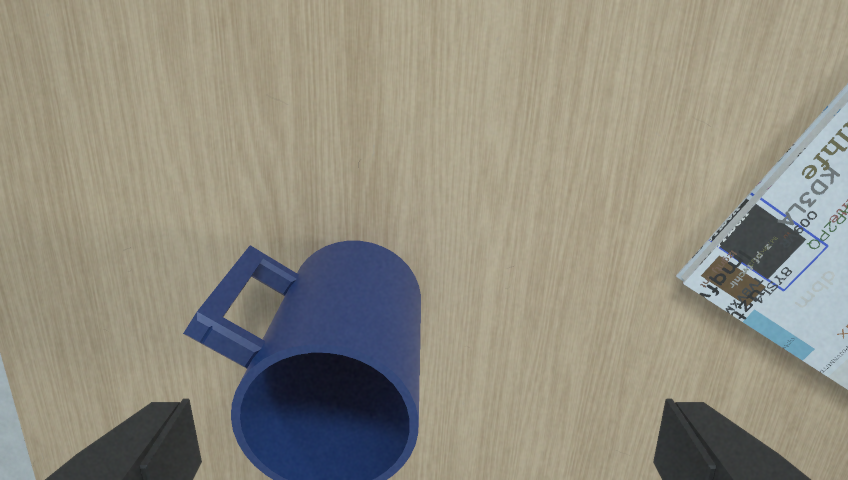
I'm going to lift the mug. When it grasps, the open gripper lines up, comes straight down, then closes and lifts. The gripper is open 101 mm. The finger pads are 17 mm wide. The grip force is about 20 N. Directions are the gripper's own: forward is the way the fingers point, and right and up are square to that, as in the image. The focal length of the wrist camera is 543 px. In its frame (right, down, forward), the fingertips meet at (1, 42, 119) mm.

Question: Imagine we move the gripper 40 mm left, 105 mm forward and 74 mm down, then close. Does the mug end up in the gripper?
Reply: Yes.
